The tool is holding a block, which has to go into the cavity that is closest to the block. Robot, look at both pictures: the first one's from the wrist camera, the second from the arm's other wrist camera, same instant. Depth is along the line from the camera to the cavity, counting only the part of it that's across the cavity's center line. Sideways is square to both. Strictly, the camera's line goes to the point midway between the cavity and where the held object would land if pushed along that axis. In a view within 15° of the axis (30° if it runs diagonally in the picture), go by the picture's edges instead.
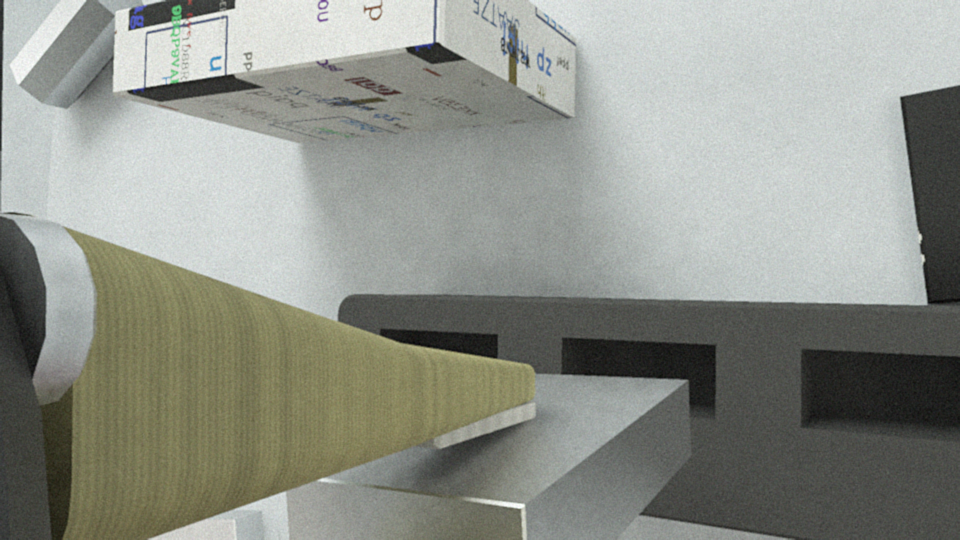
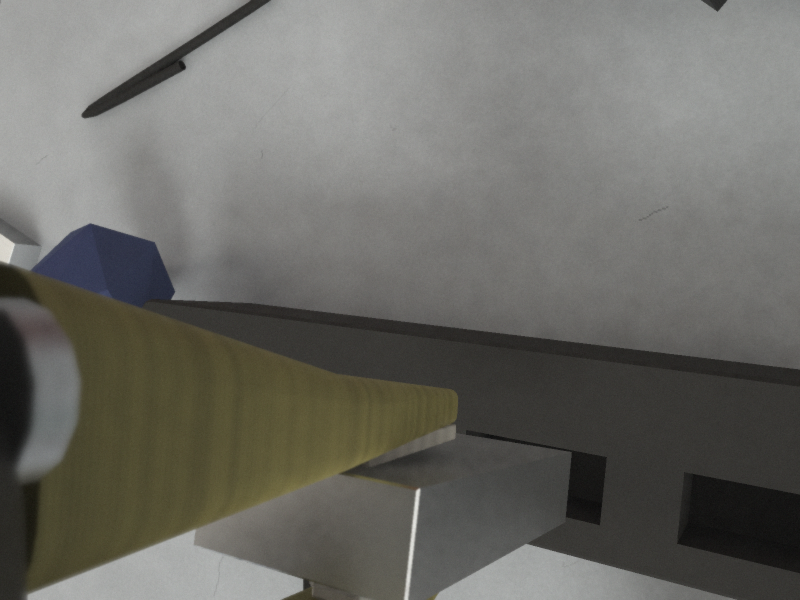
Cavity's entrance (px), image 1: (634, 376)
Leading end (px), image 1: (604, 411)
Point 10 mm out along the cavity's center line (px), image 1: (612, 383)
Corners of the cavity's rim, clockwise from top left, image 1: (561, 337), (716, 344), (715, 419), (560, 405)
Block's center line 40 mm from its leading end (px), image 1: (438, 520)
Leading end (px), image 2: (491, 472)
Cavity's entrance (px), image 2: (529, 475)
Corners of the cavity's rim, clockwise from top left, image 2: (466, 429), (606, 457), (599, 525), (460, 491)
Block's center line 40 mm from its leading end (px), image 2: (335, 510)
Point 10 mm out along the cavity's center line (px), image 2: (507, 487)
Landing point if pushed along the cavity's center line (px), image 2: (527, 454)
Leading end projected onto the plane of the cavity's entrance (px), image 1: (639, 398)
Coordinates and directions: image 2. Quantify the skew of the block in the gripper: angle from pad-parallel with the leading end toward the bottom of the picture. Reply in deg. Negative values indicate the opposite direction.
5
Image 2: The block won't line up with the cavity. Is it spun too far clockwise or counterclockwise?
It's spun 2° too far counterclockwise.
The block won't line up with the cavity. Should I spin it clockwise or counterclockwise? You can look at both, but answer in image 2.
Spin it 2° clockwise.
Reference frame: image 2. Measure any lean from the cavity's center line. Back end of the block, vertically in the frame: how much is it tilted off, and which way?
4°, up
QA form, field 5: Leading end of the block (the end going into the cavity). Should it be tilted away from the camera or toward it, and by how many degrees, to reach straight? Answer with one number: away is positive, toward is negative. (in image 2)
-3°
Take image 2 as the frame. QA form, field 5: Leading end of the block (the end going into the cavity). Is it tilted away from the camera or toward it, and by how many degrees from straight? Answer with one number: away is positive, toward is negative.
3°
